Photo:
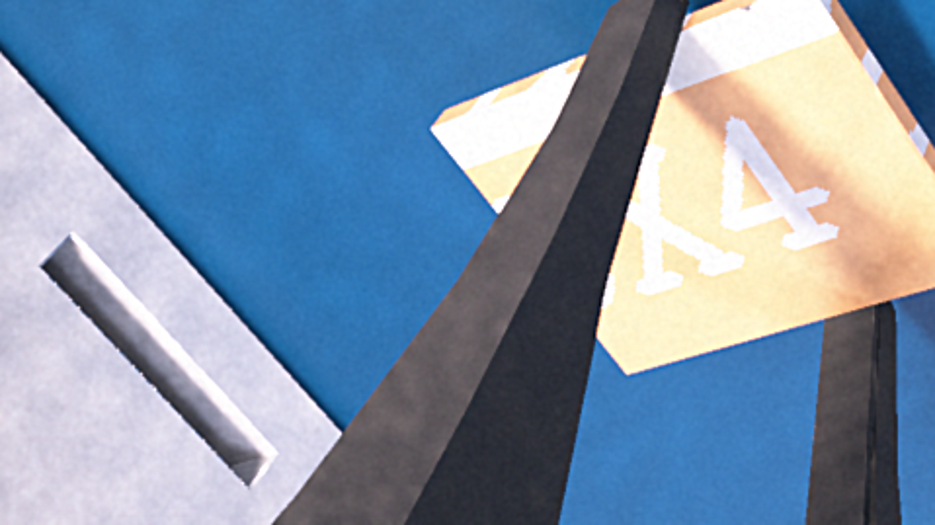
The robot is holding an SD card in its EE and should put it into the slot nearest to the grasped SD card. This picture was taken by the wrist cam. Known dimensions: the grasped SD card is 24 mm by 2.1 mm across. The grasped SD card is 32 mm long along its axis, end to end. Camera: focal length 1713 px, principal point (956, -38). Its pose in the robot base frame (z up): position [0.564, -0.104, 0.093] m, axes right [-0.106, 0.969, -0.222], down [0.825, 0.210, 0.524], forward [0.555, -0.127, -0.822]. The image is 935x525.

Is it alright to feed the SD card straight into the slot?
Yes. It's lined up and straight, so slide it straight in.
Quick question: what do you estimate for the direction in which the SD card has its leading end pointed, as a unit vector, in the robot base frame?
[0.59, -0.81, 0.00]
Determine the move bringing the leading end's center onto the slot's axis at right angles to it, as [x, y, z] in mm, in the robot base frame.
[-0.2, -0.1, -0.4]
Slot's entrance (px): (163, 364)
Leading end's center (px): (536, 246)
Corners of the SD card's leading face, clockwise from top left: (443, 111), (635, 354), (624, 374), (428, 129)
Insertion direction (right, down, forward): [-0.85, 0.31, 0.43]
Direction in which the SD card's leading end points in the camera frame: [-0.84, 0.32, 0.43]
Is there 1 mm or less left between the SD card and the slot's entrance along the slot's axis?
No
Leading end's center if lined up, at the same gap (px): (537, 240)
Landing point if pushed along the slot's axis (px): (162, 369)
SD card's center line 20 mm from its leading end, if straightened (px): (759, 173)
